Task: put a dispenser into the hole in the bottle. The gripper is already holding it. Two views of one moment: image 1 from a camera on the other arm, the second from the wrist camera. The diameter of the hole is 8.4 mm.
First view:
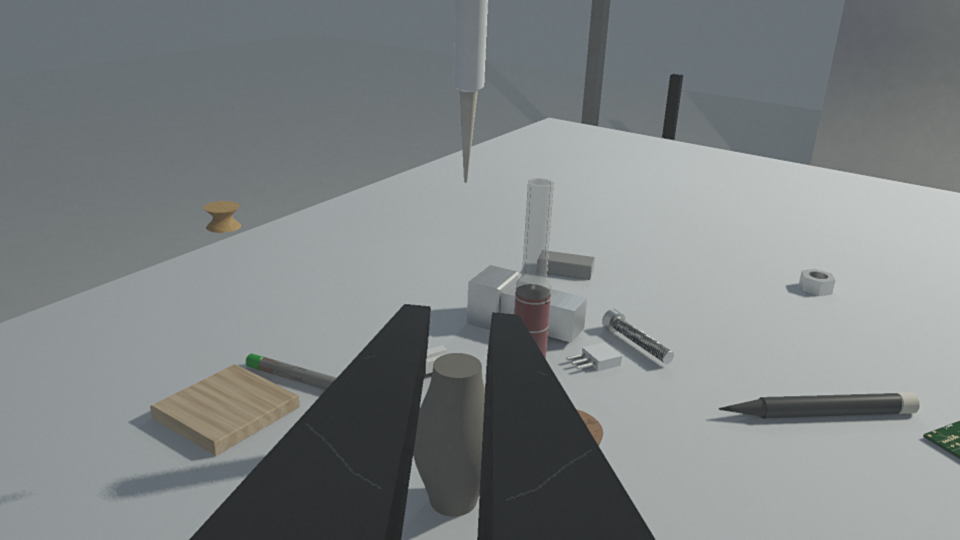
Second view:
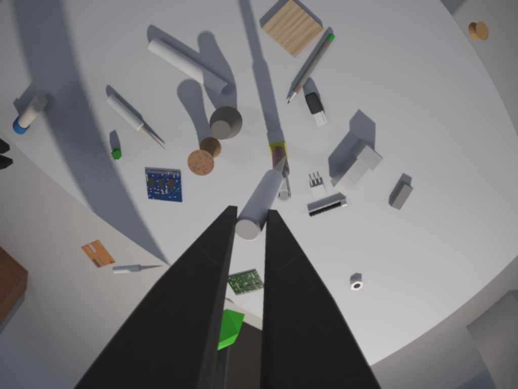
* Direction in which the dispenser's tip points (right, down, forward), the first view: [-0.04, 0.80, 0.59]
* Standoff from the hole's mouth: 0.000 m
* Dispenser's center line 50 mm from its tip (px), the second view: [271, 183]
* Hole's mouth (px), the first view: [540, 182]
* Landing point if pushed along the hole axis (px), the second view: [284, 156]
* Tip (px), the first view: [465, 181]
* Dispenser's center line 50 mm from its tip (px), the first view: [469, 67]
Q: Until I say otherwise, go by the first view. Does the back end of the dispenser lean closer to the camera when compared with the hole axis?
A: Yes
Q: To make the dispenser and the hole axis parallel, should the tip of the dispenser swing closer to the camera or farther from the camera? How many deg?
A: Closer, 12 degrees
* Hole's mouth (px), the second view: [284, 195]
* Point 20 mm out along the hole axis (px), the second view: [285, 208]
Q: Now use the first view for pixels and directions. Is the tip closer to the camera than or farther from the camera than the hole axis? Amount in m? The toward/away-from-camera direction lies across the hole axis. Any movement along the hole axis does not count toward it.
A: Closer, 0.006 m
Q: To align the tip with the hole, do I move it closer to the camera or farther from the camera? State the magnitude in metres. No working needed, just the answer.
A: Farther, 0.006 m
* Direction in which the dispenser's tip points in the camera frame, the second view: [0.24, -0.42, 0.88]
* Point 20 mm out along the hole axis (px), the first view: [544, 135]
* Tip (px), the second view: [284, 157]
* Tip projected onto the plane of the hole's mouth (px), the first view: [465, 182]
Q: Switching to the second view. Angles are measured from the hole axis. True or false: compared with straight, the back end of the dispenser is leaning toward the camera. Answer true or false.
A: true
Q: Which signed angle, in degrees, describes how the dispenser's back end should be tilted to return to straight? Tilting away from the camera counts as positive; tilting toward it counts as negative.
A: +4°
